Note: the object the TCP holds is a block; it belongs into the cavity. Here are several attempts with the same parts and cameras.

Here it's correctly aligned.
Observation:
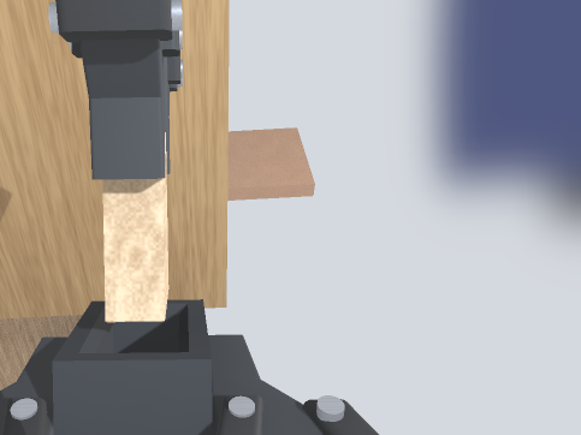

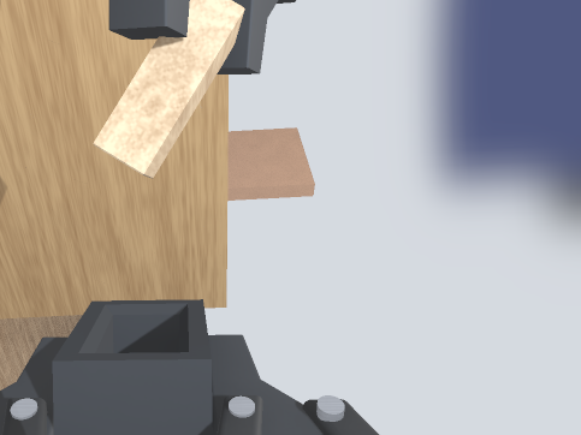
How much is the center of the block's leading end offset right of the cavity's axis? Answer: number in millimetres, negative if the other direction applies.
-2.5

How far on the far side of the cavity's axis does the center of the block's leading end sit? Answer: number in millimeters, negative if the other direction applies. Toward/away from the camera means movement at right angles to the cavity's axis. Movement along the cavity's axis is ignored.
+0.2

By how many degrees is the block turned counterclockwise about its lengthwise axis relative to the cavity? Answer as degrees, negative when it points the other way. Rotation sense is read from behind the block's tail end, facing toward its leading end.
-1

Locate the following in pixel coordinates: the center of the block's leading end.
(125, 163)

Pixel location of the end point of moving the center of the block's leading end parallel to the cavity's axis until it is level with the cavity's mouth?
(128, 325)

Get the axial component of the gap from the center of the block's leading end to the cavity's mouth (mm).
33.3
